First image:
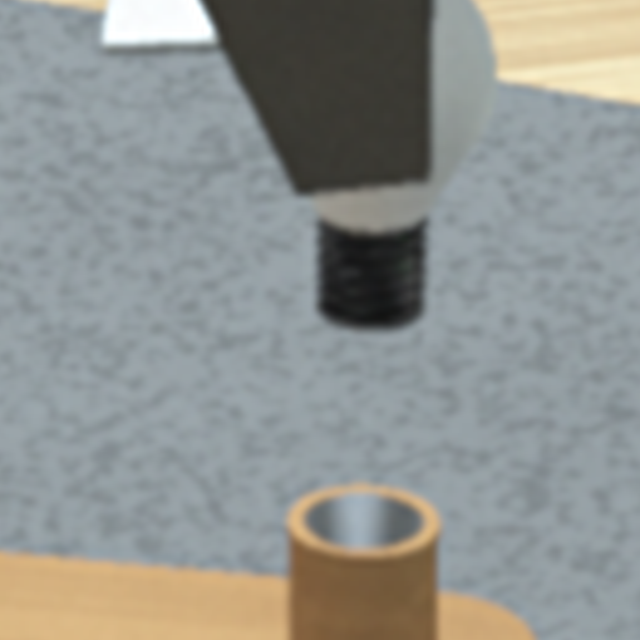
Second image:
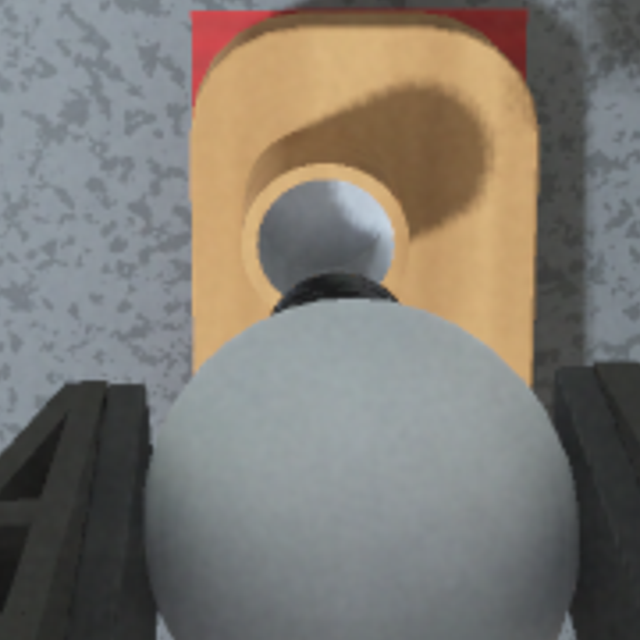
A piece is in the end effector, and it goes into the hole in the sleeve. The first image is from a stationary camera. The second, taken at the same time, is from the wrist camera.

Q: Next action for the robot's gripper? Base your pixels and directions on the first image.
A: It's lined up and straight, so guide it straight in.
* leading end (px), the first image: (370, 310)
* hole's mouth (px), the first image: (363, 520)
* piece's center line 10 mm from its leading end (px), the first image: (371, 223)
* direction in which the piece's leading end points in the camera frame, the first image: [-0.06, 0.84, 0.55]
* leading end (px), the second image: (337, 341)
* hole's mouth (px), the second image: (325, 245)
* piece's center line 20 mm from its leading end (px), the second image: (351, 461)
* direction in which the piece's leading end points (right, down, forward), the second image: [0.04, -0.17, 0.99]
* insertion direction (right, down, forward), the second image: [0.04, -0.17, 0.99]
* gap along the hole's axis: 24.9 mm
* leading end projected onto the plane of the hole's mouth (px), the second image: (324, 241)
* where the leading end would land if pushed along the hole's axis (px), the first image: (367, 520)
